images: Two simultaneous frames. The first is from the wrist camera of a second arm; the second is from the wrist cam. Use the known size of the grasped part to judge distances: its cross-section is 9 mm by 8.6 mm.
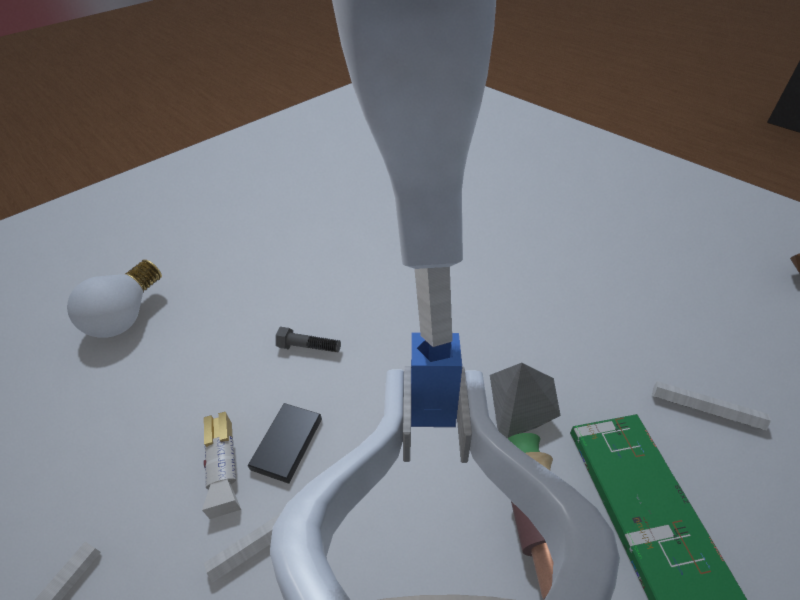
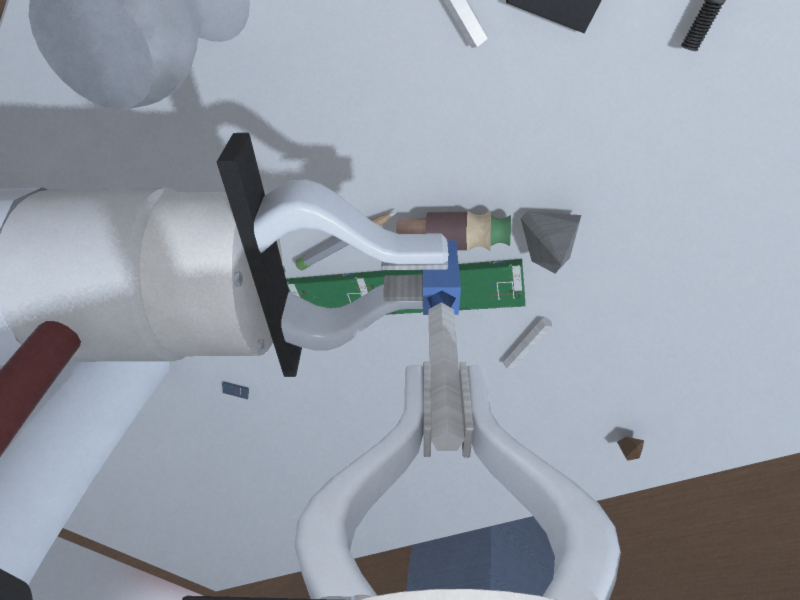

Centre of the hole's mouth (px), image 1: [436, 348]
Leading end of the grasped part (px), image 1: [437, 334]
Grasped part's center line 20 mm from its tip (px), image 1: [434, 276]
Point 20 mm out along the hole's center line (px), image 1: [439, 292]
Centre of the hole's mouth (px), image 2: [441, 301]
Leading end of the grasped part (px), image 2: [441, 312]
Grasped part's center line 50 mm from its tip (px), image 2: [446, 430]
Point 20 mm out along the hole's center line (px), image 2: [443, 343]
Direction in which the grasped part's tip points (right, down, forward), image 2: [0.03, -0.63, 0.78]
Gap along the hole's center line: 6 mm
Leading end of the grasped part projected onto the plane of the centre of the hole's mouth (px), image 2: [440, 301]
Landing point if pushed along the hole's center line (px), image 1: [437, 349]
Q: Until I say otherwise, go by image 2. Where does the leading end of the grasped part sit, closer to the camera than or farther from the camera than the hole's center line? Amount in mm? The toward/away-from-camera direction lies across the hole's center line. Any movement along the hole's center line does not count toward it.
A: 0 mm
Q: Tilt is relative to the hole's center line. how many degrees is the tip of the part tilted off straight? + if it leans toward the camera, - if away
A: -5°
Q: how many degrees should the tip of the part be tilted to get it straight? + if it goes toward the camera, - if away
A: +5°
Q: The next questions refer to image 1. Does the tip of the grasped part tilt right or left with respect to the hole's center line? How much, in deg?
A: Right, 5 degrees
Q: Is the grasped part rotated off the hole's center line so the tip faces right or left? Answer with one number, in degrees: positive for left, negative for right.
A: -5
